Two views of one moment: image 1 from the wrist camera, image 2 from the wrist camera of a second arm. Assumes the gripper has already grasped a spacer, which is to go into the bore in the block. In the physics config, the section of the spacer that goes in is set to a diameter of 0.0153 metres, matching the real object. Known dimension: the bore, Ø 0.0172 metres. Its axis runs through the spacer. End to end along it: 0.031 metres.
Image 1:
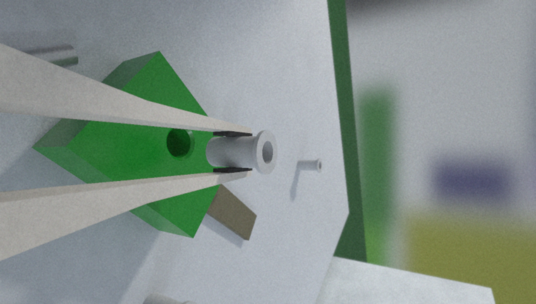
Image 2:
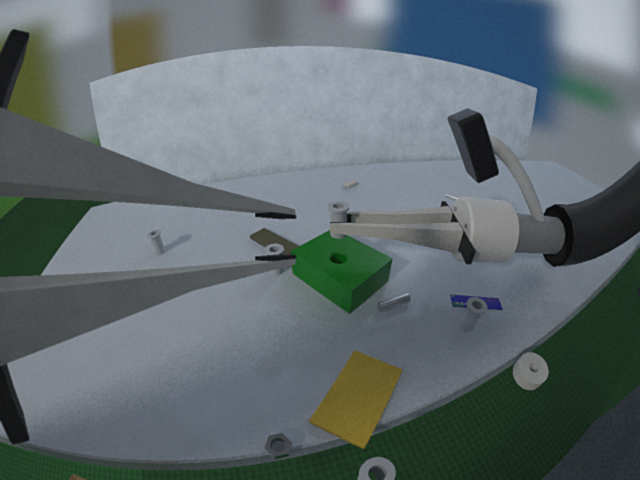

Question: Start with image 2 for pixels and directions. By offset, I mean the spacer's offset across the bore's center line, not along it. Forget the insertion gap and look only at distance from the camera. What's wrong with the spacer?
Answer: Too far from the camera.
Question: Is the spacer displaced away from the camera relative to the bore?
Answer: Yes
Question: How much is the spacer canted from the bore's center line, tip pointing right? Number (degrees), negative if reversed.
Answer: 2
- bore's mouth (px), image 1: x=181, y=142
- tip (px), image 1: x=215, y=151
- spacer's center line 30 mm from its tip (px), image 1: x=266, y=152
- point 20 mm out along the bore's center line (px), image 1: x=207, y=141
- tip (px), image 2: x=338, y=234
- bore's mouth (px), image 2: x=338, y=257
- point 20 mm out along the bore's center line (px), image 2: x=339, y=240
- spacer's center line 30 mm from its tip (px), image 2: x=338, y=206
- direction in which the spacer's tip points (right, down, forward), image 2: [0.05, 0.84, 0.53]
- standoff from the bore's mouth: 24.1 mm
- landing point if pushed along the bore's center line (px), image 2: x=337, y=254
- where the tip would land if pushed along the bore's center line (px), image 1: x=183, y=151
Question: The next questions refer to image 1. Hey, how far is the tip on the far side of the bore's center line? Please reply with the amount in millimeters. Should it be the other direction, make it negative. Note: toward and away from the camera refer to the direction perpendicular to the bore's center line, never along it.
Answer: 1.2
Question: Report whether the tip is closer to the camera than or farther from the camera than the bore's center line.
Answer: farther
